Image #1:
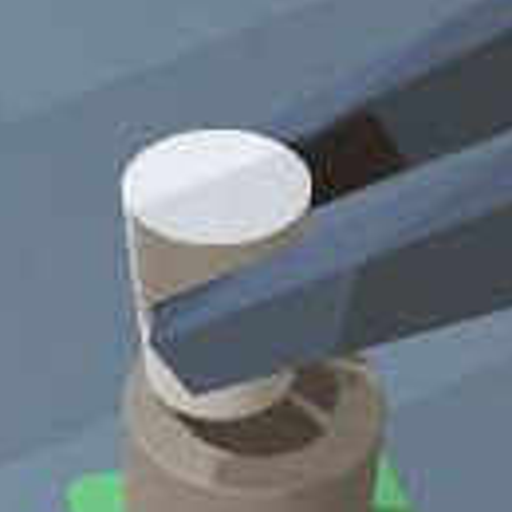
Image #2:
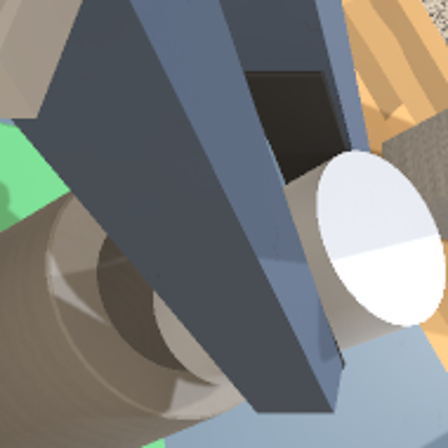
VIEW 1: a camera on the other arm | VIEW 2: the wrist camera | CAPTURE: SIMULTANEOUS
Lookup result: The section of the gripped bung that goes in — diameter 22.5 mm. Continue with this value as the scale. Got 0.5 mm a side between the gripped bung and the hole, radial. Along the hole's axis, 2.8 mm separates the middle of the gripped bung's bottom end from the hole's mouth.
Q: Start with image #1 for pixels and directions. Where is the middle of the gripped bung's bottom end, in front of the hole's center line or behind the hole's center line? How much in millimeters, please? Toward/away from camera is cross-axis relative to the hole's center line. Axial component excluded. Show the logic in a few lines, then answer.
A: Image #1: leading end at (220, 366), hole at (256, 396)
Image #2: leading end at (215, 314), hole at (174, 289)
Let g be the gap along the axis, d the offset away from image #1's camera, and s the offset to the right in image #1
s ≈ -5.2 mm
In image #1 it looks 3.9 mm out along the axis: 0.73 g + 0.69 d + 0.01 s = 3.9
In image #2 it looks 3.1 mm out along the axis: 0.66 g - 0.53 d - 0.52 s = 3.1
Solving: g = 2.8 mm, d = 2.8 mm
Answer: behind, 2.8 mm

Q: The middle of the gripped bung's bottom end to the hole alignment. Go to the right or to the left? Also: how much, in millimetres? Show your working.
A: Leading end at (220, 366), hole at (256, 396)
Gap along the axis ≈ 2.8 mm
Pushed straight in, it lands at (220, 381)
Its miss has a component of 36.8 px to the left
Scale that way ≈ 7.1 px/mm
Offset = 36.8 / 7.1 = 5.2 mm
Answer: right, 5.2 mm

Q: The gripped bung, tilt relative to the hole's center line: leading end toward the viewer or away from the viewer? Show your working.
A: Leading end at (220, 366)
30 mm back along its center line: (217, 194)
If it were straight, that would be at (228, 191)
The difference has a component of 3.8 px toward the viewer
At about 4.66 px/mm, that's 3.8 / 4.66 = 0.8 mm
Its tail end leans asin(0.8 / 30) = 2° that way, so its leading end points away from the viewer
Answer: away

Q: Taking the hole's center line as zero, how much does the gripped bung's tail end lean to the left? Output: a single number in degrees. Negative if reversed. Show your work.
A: Leading end at (220, 366)
30 mm back along its center line: (217, 194)
If it were straight, that would be at (228, 191)
The difference has a component of 11.5 px to the left
At about 7.91 px/mm, that's 11.5 / 7.91 = 1.5 mm
Its tail end leans asin(1.5 / 30) = 3° that way, so its leading end points to the right
Answer: 3
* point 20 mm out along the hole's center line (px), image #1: (263, 285)
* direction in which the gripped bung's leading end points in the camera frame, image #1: [-0.01, 0.71, 0.71]
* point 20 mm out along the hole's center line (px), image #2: (270, 241)
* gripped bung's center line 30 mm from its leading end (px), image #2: (375, 241)
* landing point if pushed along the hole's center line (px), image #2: (202, 320)

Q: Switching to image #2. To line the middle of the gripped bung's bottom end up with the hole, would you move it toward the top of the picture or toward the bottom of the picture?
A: up
